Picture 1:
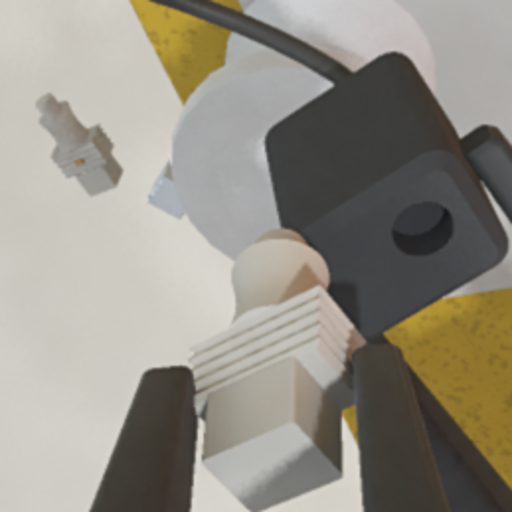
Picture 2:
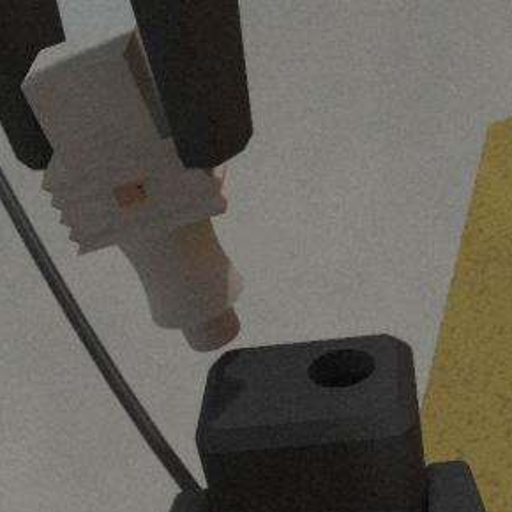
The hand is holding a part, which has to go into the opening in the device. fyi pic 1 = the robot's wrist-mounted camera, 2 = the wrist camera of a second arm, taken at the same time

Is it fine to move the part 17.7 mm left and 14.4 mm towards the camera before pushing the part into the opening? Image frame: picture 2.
Not yet. That move goes the wrong way. Swing the part's rear end 10° right, pivoting on its tip. Shift the part 17.7 mm right and 14.4 mm towards the camera. Then guide it straight in.
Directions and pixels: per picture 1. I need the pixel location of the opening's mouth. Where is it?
(423, 229)
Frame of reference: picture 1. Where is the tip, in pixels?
(281, 249)
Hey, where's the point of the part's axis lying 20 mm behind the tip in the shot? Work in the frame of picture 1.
(277, 334)
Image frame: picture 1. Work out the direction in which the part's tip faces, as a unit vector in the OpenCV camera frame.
[0.03, -0.69, 0.72]
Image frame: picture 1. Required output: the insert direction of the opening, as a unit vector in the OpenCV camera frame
[-0.10, -0.59, 0.80]
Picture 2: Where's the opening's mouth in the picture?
(341, 367)
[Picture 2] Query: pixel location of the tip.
(215, 335)
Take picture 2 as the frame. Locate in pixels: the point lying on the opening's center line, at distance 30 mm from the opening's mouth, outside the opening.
(310, 175)
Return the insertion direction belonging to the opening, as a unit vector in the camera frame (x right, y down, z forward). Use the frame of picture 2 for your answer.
[0.14, 0.77, 0.63]
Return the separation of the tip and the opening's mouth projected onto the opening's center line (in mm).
0.9
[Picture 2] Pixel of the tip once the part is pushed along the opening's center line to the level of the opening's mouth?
(216, 340)
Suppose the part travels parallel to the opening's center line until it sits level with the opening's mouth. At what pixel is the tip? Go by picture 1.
(280, 246)
